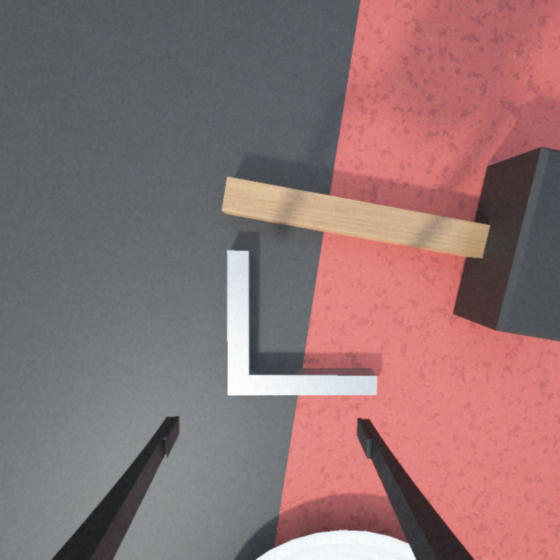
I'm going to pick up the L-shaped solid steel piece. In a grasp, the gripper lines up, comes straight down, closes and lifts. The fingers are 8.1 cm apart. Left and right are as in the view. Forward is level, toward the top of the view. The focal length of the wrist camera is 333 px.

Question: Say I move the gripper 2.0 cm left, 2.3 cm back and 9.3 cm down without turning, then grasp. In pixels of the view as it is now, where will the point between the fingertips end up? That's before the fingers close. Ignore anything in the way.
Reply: [243, 387]

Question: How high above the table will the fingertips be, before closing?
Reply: 0.6 cm

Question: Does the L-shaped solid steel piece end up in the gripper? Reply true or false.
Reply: false

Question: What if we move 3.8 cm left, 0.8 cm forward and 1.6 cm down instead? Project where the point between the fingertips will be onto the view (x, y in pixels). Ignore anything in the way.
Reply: [192, 394]

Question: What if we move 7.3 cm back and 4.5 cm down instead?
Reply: [269, 497]

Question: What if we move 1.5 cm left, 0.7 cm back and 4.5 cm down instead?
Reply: [244, 396]

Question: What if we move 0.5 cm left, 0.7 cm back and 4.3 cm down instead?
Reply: [260, 397]

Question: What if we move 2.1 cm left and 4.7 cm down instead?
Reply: [234, 383]

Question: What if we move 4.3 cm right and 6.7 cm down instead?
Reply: [335, 369]

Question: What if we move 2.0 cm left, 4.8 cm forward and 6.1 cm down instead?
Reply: [237, 300]

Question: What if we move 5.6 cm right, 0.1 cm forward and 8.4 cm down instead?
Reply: [348, 358]
